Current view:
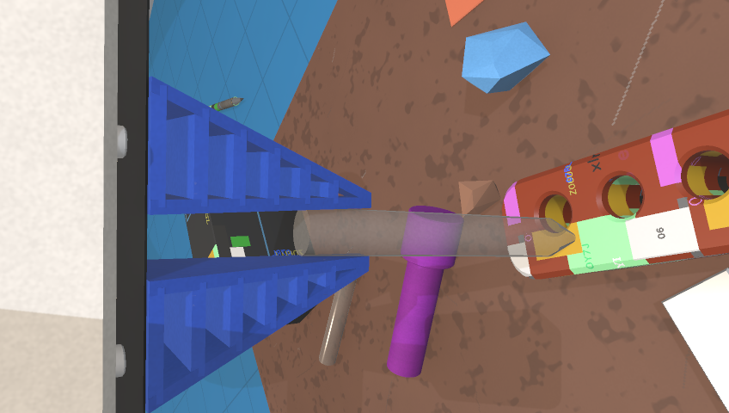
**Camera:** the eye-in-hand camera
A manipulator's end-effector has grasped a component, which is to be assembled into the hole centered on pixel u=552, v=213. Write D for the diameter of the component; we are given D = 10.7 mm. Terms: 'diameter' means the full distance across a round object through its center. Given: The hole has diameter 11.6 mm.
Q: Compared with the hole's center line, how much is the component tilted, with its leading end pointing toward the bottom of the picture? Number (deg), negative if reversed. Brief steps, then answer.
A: Leading end at [572, 237]
50 mm back along its center line: [422, 234]
If it were straight, that would be at [439, 246]
The difference has a component of 12.2 px toward the top of the picture
At about 4.22 px/mm, that's 12.2 / 4.22 = 2.9 mm
Its rear end leans asin(2.9 / 50) = 3° that way, so its leading end points toward the bottom of the picture
=> 3
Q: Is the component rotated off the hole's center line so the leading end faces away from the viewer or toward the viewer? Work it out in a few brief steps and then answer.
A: If it were straight, the component would be seen about 36° from end-on
It's seen about 43° from end-on
Its rear end leans 43 - 36 = 7° away from the viewer, so its leading end points toward the viewer
=> Toward
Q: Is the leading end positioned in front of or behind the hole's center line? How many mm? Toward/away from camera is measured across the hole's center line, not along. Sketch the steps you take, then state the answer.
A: Leading end at [572, 237], hole at [552, 213]
Gap along the axis ≈ 1.4 mm
Pushed straight in, it lands at [575, 237]
Its miss has a component of 21.0 px toward the viewer
Scale that way ≈ 2.96 px/mm
Offset = 21.0 / 2.96 = 7.1 mm
=> In front, 7.1 mm
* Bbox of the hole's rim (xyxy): [536, 194, 569, 233]
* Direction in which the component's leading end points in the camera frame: [0.89, 0.04, 0.45]
